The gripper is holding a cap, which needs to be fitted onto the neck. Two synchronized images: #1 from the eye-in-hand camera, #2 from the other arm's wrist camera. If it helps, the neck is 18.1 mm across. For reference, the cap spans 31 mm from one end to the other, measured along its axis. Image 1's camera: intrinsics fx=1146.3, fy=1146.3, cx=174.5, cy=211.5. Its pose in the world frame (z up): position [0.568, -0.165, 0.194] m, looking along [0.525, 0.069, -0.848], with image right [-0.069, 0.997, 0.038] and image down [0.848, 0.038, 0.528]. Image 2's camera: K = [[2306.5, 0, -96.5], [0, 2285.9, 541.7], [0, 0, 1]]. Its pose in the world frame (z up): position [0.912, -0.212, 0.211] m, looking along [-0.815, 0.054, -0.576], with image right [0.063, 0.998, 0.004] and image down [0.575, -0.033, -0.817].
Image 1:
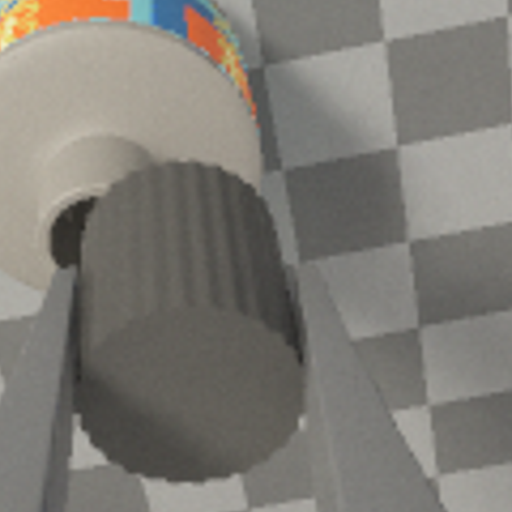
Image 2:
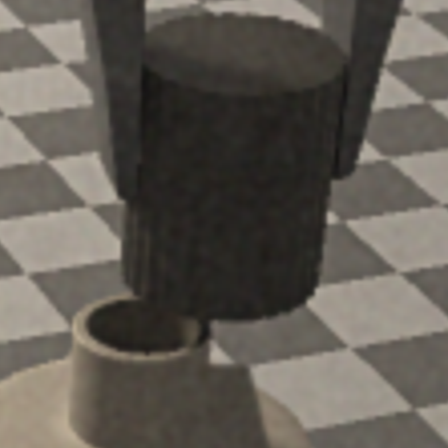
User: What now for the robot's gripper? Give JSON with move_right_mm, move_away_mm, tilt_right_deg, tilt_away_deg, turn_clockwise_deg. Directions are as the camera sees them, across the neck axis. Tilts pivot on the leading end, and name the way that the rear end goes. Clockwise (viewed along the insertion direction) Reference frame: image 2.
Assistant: {"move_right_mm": -9.2, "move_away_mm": -5.7, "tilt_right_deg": 0, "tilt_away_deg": 0, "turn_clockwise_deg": 0}
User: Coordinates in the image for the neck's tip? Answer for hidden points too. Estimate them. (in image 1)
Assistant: (102, 242)
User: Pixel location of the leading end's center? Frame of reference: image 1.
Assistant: (179, 244)
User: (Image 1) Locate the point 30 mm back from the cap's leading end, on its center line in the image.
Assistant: (191, 394)
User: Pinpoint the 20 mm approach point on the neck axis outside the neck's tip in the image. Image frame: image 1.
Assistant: (99, 332)
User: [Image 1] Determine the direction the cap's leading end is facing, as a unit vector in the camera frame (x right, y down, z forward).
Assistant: [-0.04, -0.53, 0.85]
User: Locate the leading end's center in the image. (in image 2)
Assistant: (219, 274)
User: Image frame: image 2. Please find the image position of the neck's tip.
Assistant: (142, 326)
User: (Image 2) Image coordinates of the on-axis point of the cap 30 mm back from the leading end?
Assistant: (239, 58)
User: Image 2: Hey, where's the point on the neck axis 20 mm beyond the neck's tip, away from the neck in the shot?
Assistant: (153, 187)
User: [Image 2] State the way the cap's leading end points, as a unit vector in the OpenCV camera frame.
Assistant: [0.00, 0.82, 0.58]
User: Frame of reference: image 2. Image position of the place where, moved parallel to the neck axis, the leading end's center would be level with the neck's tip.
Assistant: (215, 310)
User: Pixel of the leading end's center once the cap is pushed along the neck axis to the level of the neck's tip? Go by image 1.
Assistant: (178, 222)
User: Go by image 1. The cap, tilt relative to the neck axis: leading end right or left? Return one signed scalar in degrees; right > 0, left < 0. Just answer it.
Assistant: 0.0
